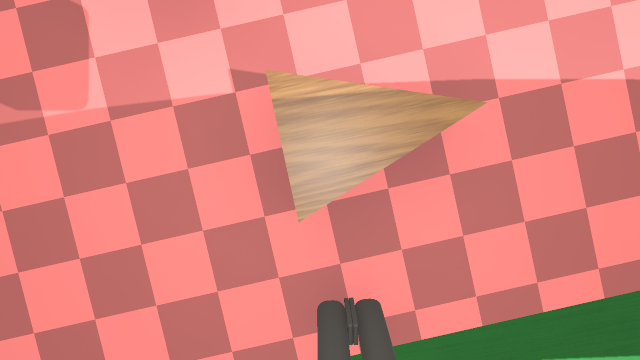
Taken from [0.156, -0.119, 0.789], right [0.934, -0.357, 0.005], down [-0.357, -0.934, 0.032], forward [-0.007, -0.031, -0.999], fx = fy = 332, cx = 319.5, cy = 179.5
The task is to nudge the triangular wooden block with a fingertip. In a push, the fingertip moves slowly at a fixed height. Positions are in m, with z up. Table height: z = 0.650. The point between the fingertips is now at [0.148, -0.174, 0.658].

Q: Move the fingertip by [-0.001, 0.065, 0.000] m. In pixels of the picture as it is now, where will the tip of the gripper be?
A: [288, 156]

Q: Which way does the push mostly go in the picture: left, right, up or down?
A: up

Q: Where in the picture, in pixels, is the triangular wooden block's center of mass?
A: [346, 136]

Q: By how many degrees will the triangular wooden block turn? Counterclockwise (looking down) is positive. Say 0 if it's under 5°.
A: -33

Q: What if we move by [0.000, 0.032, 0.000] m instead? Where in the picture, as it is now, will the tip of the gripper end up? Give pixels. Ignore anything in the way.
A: [320, 232]
